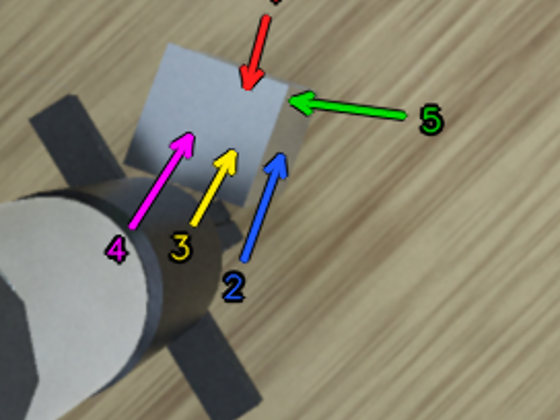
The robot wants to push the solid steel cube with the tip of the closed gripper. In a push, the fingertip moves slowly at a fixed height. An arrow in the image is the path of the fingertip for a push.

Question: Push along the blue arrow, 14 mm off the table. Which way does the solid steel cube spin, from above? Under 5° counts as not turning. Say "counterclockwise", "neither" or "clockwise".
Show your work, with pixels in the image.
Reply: The push goes from [244, 259] to [280, 157].
In the image, it goes mostly up.
The center of mass is at [231, 124]. Projected to the push's height, it's at [240, 124].
The push's line passes right of the center of mass.
Pushing up, right of the center of mass, turns it counterclockwise.
Answer: counterclockwise
